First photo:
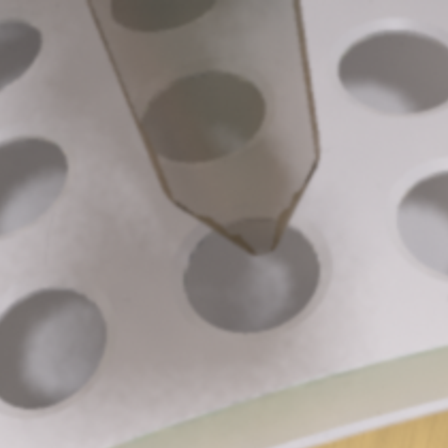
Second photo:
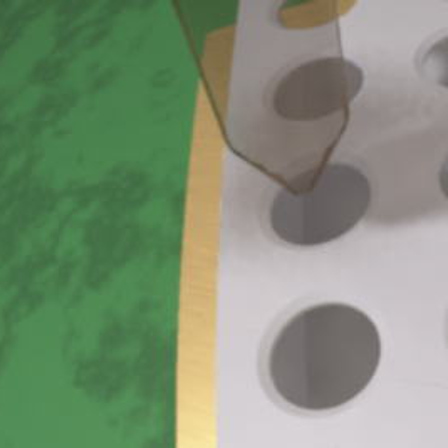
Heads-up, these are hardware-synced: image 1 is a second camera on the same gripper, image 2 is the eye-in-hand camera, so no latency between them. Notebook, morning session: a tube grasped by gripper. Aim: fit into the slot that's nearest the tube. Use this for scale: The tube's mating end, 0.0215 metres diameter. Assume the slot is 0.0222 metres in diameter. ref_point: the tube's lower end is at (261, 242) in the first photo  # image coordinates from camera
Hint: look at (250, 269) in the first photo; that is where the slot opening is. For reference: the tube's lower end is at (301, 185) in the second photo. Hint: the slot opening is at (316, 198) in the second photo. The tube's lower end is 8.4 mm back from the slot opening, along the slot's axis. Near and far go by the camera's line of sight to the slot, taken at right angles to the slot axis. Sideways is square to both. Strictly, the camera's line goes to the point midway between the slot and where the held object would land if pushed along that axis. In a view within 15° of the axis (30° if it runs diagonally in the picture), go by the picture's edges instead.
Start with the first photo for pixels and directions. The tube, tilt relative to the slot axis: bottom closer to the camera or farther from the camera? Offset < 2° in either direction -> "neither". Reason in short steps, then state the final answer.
If it were straight, the tube would be seen about 29° from end-on
It's seen about 40° from end-on
Its tail end leans 40 - 29 = 11° farther from the camera, so its bottom points closer to the camera
Answer: closer

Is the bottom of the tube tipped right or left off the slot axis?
right
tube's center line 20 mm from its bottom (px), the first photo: (238, 156)
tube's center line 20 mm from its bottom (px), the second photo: (284, 116)
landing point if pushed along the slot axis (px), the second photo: (315, 207)
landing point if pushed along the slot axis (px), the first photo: (265, 266)
